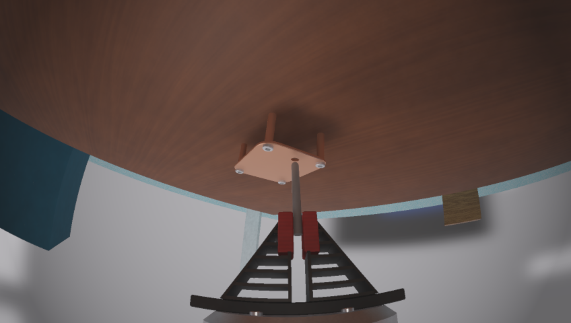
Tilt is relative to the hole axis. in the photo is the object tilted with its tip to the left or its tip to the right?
left
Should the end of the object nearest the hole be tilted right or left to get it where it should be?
right
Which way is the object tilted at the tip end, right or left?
Left
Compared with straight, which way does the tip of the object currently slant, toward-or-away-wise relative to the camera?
Away from the camera
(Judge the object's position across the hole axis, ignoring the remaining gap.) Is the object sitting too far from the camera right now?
No
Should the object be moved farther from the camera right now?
Yes
